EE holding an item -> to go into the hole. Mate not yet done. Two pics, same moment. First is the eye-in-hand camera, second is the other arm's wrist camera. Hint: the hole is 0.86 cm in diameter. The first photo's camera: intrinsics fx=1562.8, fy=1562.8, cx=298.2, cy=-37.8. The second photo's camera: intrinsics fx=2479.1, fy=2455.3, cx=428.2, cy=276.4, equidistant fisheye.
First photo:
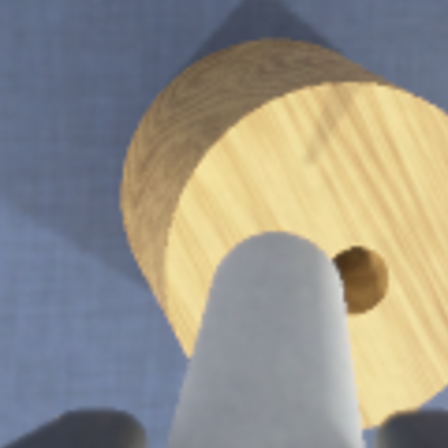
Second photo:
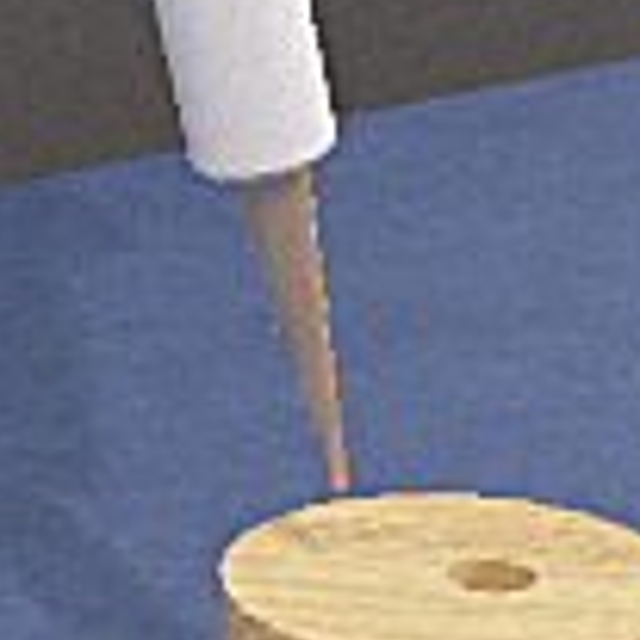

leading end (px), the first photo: (280, 234)
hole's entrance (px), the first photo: (355, 281)
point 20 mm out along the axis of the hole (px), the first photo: (406, 333)
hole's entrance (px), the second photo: (491, 575)
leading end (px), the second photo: (339, 489)
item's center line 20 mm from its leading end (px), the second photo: (295, 291)
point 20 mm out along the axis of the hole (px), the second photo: (502, 372)
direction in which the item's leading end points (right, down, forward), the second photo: [0.18, 0.90, 0.39]
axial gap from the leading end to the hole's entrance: 9.6 mm
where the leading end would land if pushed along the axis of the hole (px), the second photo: (336, 587)
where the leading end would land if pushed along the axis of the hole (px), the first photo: (261, 214)
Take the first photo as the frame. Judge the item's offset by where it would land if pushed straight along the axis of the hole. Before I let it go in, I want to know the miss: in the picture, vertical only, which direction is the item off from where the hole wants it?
Up
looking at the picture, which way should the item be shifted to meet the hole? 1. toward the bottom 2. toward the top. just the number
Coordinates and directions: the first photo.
1
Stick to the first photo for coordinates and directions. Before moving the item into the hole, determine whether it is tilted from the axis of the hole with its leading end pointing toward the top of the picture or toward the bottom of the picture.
down
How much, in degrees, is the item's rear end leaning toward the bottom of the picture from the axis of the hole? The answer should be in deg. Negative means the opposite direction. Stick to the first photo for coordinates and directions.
-5.4
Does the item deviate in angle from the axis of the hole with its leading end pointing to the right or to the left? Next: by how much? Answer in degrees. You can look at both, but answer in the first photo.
14.2 deg right
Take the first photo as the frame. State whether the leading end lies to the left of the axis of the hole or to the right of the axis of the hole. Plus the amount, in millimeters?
11.8 mm left
